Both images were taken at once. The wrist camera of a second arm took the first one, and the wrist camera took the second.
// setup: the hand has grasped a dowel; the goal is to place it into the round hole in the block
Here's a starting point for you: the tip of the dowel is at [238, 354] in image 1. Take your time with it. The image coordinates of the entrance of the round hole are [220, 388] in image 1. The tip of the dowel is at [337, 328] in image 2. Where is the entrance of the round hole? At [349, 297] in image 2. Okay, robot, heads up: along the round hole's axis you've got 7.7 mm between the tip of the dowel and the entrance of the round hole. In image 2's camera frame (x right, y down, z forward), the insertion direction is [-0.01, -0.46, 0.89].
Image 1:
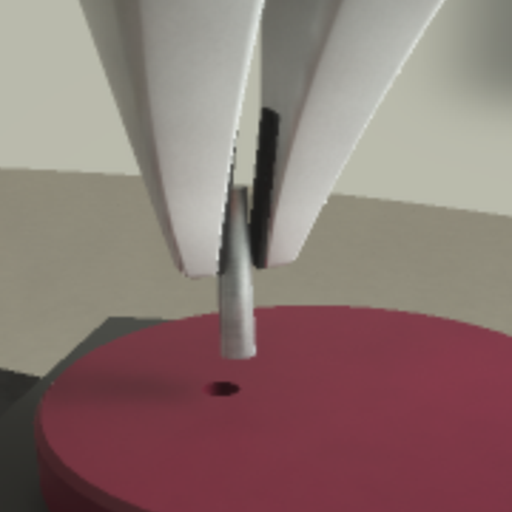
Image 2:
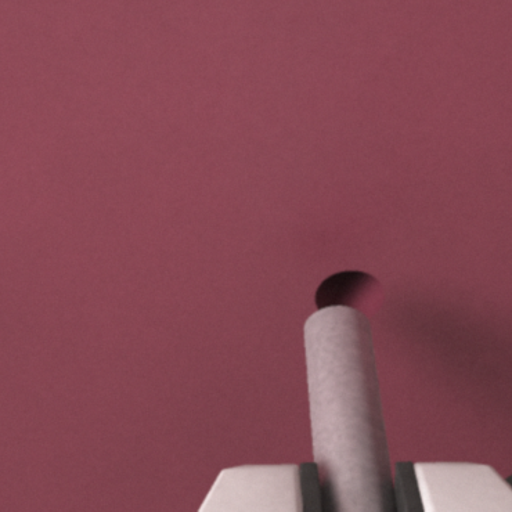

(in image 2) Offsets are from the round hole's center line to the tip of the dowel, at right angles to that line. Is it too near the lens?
Yes
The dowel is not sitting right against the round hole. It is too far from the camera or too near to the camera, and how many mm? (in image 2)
Too near to the camera, by 3.5 mm.
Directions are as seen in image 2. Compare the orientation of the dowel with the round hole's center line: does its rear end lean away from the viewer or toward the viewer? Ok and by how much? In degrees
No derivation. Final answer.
Away, 5°
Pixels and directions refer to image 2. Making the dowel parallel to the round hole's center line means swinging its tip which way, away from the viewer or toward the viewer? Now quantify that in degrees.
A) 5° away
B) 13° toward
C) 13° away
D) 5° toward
A
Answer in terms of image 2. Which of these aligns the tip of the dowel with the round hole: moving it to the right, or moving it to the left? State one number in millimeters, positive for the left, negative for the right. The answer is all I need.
-1.7
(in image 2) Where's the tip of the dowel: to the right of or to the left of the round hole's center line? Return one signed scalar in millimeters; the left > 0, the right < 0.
1.7
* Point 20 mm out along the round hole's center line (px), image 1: [219, 289]
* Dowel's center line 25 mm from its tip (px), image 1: [231, 222]
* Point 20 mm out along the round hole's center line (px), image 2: [373, 457]
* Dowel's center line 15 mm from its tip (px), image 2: [352, 469]
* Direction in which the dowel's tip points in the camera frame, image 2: [-0.01, -0.54, 0.84]
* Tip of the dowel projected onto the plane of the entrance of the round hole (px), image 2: [330, 274]
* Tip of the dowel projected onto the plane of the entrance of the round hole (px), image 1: [238, 392]
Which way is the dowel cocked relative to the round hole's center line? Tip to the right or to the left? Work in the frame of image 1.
Right
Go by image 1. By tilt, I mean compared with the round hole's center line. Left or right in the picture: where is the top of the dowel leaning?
Left
